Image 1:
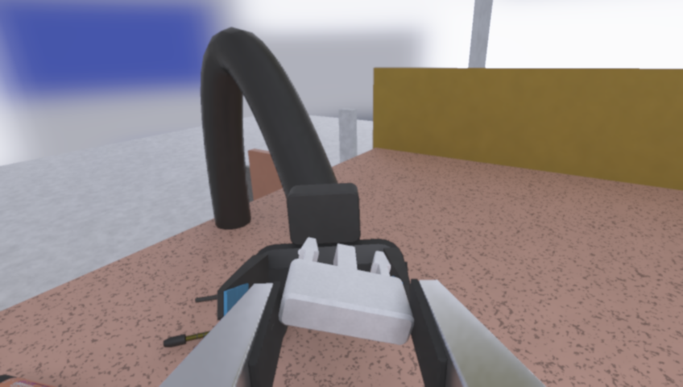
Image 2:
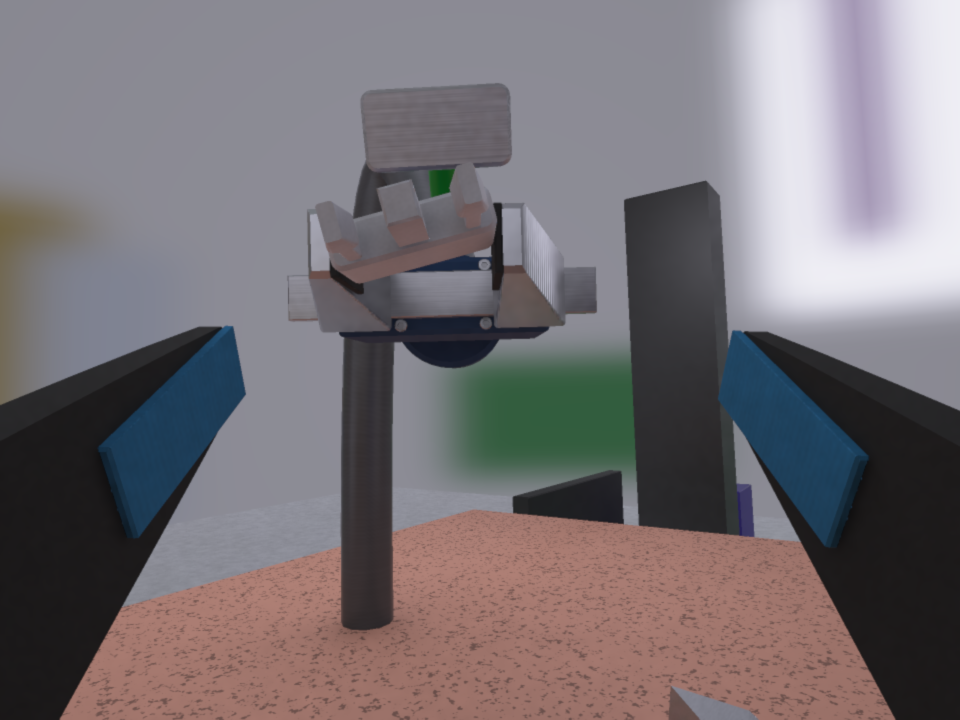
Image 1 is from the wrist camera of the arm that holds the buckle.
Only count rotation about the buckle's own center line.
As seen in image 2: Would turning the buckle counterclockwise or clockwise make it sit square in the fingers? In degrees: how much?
Clockwise, 14°
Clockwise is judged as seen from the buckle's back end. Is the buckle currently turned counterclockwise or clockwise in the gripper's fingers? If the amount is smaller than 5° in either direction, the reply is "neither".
Clockwise
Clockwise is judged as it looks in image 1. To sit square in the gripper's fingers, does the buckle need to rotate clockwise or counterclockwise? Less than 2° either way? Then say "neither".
Counterclockwise
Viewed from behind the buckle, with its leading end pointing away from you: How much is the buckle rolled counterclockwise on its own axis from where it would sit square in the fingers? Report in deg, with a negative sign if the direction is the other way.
-14
